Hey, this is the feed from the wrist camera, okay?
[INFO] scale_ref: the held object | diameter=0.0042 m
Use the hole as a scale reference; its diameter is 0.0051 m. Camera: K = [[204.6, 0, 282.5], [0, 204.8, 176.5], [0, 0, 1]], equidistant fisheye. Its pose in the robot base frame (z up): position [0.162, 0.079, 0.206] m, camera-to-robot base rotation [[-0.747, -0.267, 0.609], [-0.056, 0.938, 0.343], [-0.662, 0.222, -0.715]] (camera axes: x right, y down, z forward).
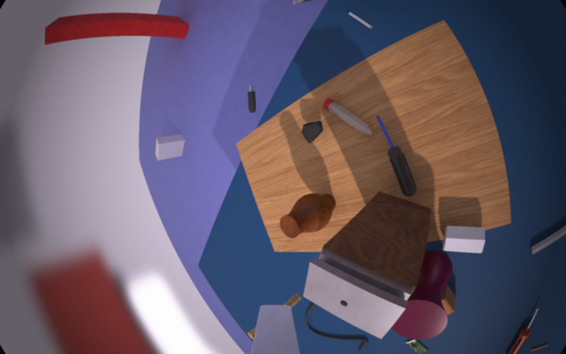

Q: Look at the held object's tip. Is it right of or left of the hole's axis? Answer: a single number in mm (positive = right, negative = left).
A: -23.1
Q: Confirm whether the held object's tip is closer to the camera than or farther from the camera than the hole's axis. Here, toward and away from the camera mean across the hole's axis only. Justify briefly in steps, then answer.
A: Leading end at [298, 296], hole at [343, 303]
Gap along the axis ≈ 18.5 mm
Pushed straight in, it lands at [316, 278]
Its miss has a component of 2.6 px closer to the camera
Scale that way ≈ 1.02 px/mm
Offset = 2.6 / 1.02 = 2.5 mm
Final answer: closer
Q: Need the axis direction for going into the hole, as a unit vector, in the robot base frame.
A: [0.00, 0.00, -1.00]
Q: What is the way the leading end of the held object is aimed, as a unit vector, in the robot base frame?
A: [0.00, 0.00, -1.00]
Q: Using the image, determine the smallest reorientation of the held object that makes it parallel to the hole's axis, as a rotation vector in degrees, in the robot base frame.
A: [0, 0, 0]
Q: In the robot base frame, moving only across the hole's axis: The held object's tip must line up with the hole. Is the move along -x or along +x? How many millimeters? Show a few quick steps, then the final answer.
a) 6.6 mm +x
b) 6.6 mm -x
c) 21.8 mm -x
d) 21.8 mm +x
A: Move right ≈ 23.1 mm, along [-0.97, 0.25, 0.00]
Move farther from the camera ≈ 2.6 mm, along [0.25, 0.97, 0.00]
x: 23.1 × -0.97 + 2.6 × 0.25 = -21.8 mm
Final answer: c
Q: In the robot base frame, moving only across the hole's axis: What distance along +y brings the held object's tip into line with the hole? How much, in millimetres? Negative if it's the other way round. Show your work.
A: Move right ≈ 23.1 mm, along [-0.97, 0.25, 0.00]
Move farther from the camera ≈ 2.6 mm, along [0.25, 0.97, 0.00]
y: 23.1 × 0.25 + 2.6 × 0.97 = 8.3 mm
Final answer: 8.3
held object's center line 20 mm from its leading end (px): [273, 318]
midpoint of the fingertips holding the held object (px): [275, 312]
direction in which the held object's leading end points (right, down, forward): [0.66, -0.22, 0.72]
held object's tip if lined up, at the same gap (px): [327, 324]
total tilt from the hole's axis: 0 degrees
